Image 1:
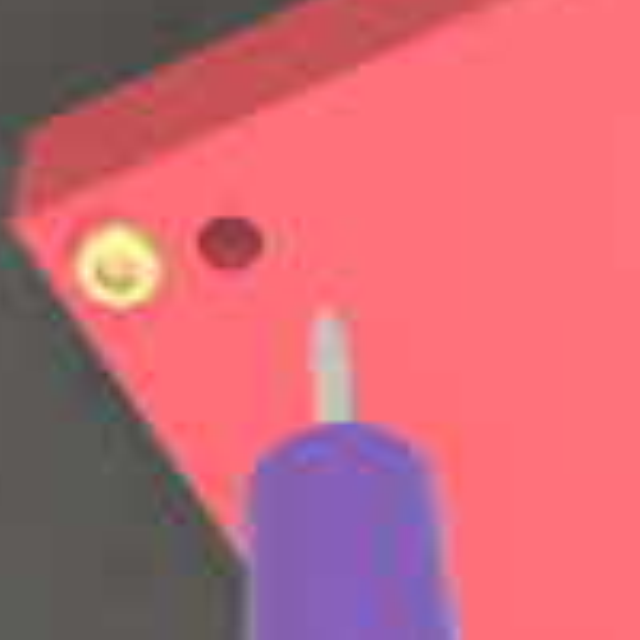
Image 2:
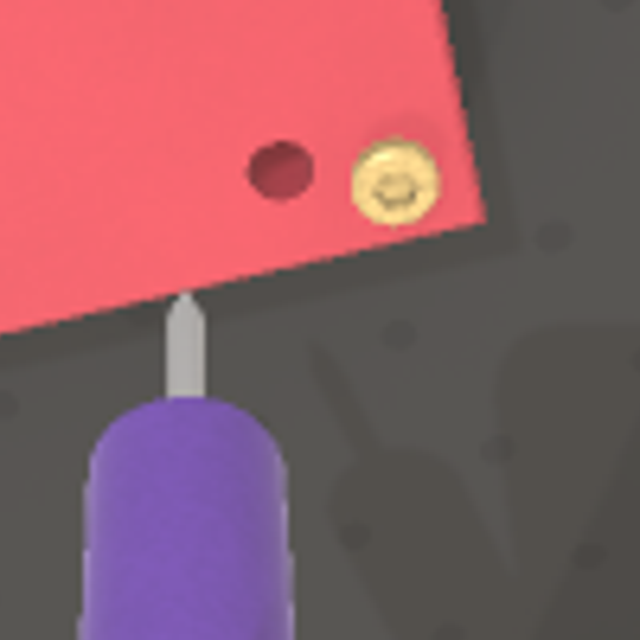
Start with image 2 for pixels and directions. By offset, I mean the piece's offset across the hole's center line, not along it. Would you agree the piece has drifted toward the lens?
No
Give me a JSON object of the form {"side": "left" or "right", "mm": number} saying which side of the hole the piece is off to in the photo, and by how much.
{"side": "left", "mm": 7.0}
